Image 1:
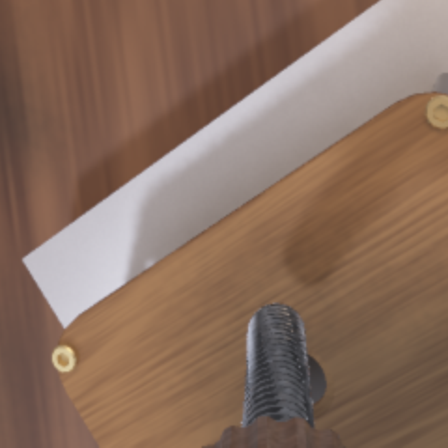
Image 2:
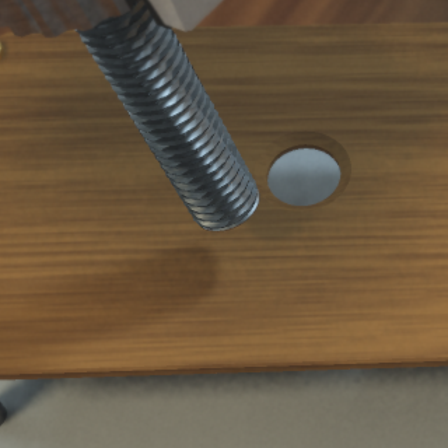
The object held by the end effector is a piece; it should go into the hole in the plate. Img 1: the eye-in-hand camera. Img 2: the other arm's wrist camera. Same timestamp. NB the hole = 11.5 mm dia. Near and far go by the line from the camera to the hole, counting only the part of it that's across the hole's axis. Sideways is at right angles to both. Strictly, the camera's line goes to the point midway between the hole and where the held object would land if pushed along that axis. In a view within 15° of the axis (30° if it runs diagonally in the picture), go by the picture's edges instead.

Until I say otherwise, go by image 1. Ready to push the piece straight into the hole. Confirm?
Not yet. Swing the piece's back end 14 deg left and 7 deg to the far side, pivoting on its tip. Shift the piece 7 mm right and 14 mm to the far side. Then slide it straight in.
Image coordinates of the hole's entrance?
x=295, y=382
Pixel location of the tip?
x=276, y=329
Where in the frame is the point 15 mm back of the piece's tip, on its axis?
x=277, y=378
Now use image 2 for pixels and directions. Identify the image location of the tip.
x=227, y=206
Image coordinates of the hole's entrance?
x=302, y=170
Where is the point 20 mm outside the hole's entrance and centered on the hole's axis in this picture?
x=288, y=91
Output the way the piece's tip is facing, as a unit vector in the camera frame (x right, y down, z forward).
[0.20, 0.63, 0.75]
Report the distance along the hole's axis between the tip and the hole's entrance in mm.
11 mm
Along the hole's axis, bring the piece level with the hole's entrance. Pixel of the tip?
x=239, y=245
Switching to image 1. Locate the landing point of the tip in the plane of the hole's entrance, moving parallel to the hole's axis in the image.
x=291, y=300
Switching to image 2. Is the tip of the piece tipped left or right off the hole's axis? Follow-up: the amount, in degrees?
10 deg right
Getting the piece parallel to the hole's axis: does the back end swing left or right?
right
